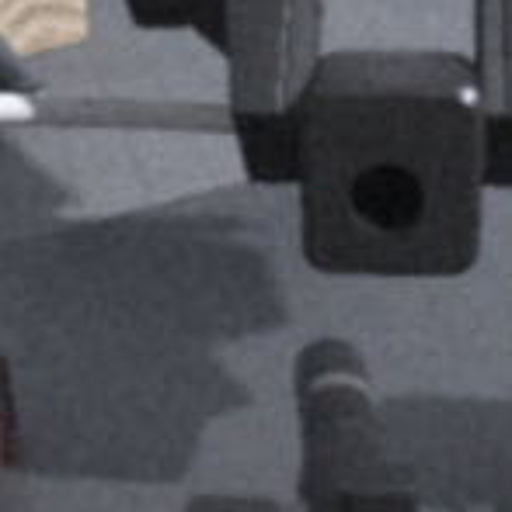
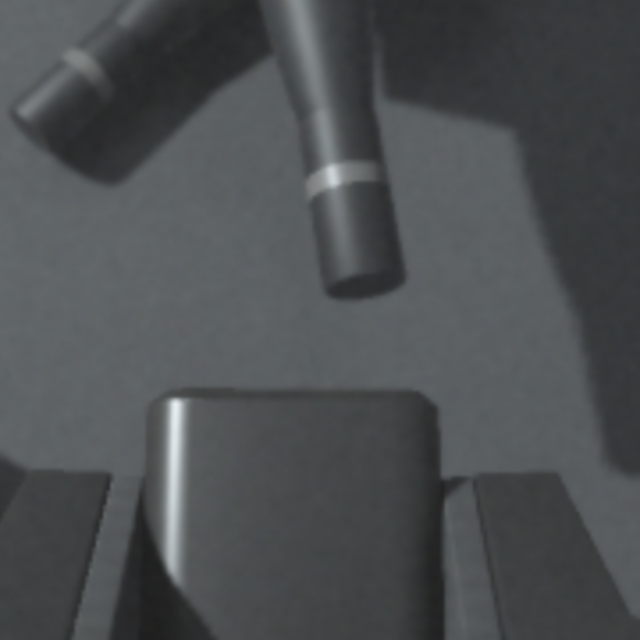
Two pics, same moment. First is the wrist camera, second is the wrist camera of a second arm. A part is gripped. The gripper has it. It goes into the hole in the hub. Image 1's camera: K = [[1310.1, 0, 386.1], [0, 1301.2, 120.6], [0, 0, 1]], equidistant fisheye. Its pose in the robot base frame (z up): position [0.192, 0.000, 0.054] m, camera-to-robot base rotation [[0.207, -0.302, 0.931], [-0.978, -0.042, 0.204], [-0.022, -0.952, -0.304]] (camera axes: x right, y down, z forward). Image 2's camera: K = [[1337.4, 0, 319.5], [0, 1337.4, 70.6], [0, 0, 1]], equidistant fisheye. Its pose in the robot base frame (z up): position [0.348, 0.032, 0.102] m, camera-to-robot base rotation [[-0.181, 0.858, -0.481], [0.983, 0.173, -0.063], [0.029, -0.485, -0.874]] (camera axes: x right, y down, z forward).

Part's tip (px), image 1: x=328, y=368
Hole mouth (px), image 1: x=386, y=200
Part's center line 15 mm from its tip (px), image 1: x=342, y=440
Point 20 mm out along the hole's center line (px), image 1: x=380, y=268
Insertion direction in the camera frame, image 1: [0.03, -0.27, 0.96]
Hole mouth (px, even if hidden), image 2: x=302, y=425
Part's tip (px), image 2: x=365, y=286
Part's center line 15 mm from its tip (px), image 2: x=339, y=136
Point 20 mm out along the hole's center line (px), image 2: x=303, y=183
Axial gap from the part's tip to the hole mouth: 15.4 mm
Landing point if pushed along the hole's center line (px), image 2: x=367, y=456
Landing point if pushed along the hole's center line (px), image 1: x=337, y=308
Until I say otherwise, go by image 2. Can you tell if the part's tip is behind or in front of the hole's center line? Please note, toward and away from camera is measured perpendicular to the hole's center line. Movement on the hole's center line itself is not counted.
Behind
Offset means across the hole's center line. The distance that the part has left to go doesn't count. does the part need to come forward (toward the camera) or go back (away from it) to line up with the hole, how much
forward, 13.4 mm
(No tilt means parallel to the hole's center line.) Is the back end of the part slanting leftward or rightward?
It slants leftward.
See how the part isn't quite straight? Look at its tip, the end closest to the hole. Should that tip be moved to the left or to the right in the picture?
Left
